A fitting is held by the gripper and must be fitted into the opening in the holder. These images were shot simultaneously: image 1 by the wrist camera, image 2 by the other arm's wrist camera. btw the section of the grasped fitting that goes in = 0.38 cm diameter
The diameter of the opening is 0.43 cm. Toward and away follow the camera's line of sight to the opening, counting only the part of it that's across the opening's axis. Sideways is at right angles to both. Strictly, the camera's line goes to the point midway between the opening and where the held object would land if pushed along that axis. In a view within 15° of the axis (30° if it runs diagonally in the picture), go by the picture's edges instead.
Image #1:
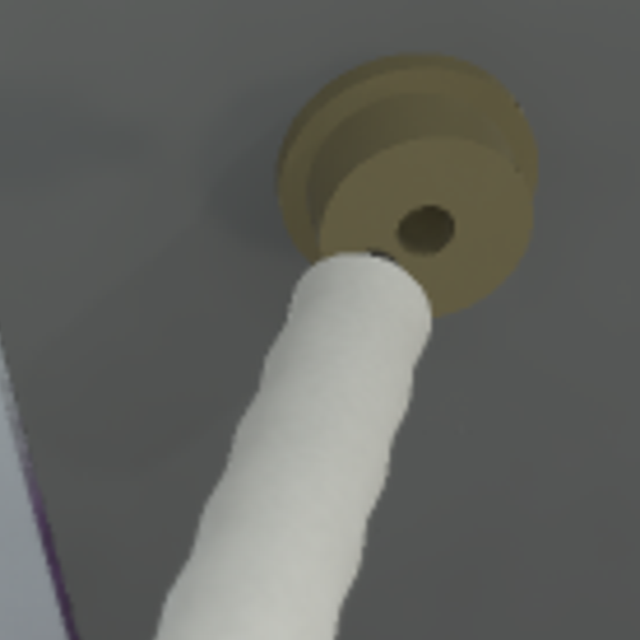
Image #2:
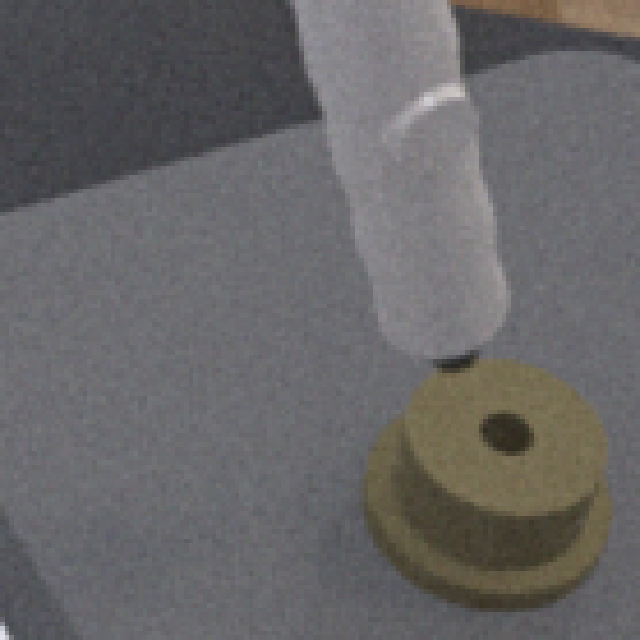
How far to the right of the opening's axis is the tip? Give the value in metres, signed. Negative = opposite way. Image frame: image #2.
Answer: -0.0054
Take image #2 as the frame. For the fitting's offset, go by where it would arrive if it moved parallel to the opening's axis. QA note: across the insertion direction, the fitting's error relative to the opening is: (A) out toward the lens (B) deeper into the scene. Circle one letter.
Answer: A
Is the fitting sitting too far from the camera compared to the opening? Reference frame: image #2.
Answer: No
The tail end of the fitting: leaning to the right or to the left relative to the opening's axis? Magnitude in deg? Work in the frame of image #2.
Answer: Left, 16.9 degrees
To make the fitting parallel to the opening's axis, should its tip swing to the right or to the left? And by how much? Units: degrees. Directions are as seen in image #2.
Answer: Left, 16.9 degrees
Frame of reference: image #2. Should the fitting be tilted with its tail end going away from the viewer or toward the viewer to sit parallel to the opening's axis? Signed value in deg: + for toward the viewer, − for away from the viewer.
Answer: -11.0
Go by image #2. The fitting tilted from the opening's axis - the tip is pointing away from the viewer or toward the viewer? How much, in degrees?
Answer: Away, 11.0 degrees
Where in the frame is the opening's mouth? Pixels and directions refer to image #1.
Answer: (426, 230)
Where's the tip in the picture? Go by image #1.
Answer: (375, 272)
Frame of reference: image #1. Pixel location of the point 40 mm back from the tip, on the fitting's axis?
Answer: (246, 634)
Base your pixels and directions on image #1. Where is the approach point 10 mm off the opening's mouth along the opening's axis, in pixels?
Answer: (454, 306)
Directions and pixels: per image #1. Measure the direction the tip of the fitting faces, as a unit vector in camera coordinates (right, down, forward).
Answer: [0.35, -0.52, 0.78]
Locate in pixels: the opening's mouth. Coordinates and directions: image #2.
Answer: (507, 433)
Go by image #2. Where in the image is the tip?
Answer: (455, 353)
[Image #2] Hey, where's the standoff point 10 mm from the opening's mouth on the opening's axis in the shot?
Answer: (535, 343)
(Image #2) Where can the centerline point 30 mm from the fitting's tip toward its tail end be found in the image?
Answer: (384, 62)
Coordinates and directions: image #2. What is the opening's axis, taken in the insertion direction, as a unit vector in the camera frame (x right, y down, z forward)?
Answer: [-0.15, 0.73, 0.67]
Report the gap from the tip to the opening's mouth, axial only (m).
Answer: 0.0082 m
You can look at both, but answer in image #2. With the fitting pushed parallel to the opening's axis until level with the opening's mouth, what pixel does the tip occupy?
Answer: (435, 428)
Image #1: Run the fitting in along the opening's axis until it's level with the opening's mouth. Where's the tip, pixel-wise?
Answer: (356, 211)
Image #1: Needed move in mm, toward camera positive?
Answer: -3.6 mm
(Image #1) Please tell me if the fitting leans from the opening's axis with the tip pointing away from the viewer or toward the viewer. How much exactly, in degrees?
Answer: Away, 8.7 degrees
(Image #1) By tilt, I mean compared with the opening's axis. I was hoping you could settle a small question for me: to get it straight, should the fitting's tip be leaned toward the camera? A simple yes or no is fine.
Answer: Yes
